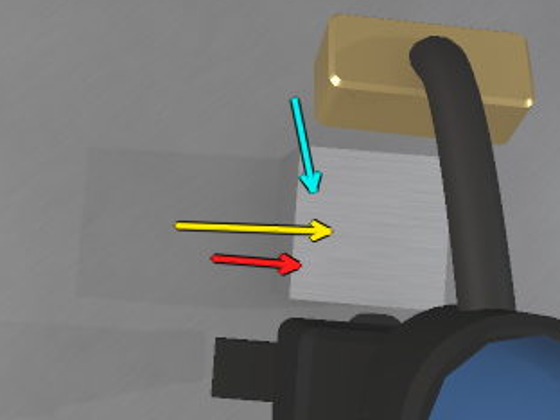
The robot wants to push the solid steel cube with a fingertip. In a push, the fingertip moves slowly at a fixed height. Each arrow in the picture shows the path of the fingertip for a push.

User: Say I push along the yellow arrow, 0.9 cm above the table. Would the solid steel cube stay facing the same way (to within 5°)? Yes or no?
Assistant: Yes
